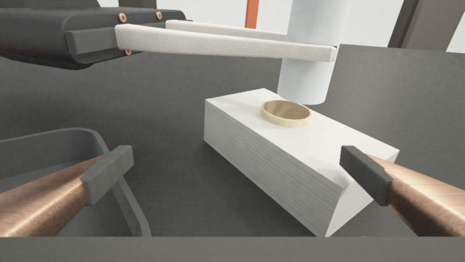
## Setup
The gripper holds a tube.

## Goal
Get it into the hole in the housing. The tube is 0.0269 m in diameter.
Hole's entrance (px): [286, 109]
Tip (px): [300, 94]
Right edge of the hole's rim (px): [310, 113]
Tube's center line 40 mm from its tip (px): [317, 19]
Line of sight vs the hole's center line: 68°
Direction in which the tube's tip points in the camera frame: [-0.08, 0.87, 0.49]
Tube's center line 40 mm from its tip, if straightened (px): [317, 18]
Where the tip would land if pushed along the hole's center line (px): [297, 111]
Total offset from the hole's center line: 0.63 cm
